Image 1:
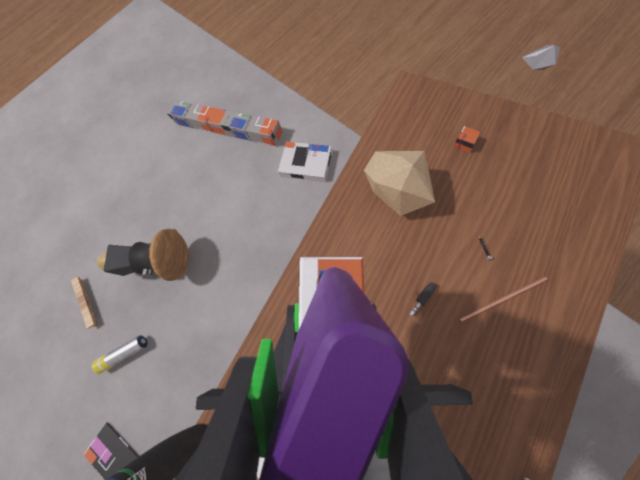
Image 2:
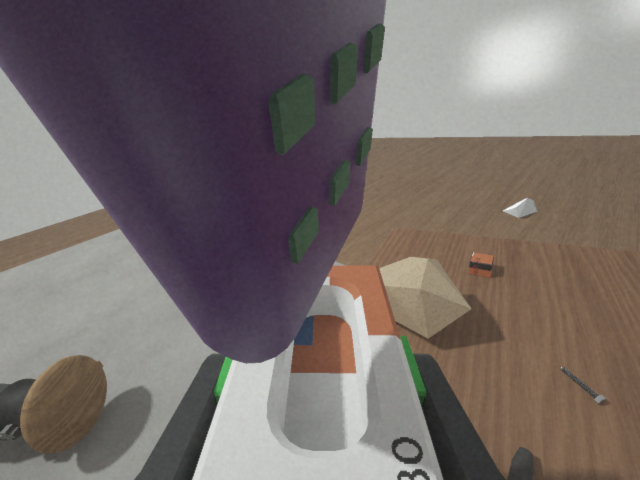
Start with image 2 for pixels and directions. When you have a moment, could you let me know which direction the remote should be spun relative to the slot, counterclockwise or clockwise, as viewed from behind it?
Counterclockwise

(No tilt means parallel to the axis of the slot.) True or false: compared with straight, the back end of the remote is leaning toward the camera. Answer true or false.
true

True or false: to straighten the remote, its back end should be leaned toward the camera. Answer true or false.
false

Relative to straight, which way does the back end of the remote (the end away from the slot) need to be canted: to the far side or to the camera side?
Far side

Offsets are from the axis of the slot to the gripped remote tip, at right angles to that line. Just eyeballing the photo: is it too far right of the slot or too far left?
It's too far left.

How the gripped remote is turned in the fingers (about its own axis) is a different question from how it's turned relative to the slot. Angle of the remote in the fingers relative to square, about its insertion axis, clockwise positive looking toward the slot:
+23°

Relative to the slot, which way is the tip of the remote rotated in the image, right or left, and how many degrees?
Right, 2 degrees

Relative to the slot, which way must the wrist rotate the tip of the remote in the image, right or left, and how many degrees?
Left, 2 degrees
